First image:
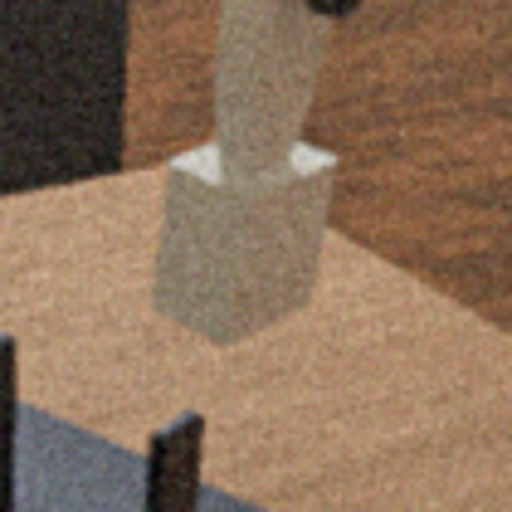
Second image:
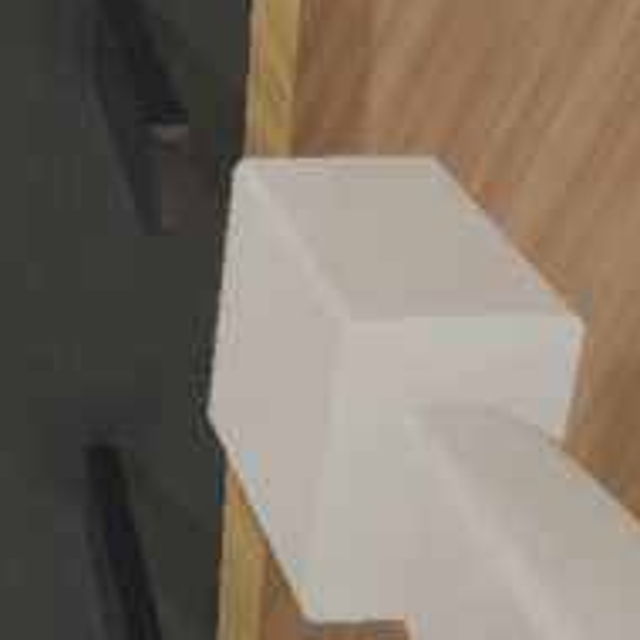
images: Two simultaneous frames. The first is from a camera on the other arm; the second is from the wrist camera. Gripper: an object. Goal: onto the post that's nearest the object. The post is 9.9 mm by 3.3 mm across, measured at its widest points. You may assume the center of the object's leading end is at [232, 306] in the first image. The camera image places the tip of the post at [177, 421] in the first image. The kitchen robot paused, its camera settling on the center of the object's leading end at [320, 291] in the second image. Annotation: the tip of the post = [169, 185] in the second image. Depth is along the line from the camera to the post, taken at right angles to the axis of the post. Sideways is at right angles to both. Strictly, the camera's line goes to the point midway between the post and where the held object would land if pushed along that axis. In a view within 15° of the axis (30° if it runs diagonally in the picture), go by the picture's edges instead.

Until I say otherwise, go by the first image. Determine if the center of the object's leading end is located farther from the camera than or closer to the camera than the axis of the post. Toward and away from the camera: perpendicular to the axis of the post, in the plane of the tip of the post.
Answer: closer
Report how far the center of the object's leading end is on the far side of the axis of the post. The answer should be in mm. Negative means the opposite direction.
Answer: -2.7
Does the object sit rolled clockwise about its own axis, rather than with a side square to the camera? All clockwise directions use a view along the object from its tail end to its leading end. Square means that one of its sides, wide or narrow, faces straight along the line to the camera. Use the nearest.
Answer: yes
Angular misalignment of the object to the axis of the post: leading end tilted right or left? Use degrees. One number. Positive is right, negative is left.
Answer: -4
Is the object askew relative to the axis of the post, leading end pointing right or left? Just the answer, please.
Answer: left
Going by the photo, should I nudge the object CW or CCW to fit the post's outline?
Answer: Nudge it 3° CCW.
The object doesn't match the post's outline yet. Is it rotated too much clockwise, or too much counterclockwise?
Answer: It's rotated too much clockwise.
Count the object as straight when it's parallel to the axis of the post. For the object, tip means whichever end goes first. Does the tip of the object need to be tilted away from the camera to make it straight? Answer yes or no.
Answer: no
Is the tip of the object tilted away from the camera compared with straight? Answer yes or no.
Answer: yes
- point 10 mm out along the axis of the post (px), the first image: [181, 363]
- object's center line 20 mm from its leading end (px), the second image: [421, 444]
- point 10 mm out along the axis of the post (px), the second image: [190, 239]
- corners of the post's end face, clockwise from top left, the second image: [160, 139], [181, 138], [177, 229], [157, 230]
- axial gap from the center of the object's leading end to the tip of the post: 21.6 mm
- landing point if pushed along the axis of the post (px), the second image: [258, 166]
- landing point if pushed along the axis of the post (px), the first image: [221, 434]
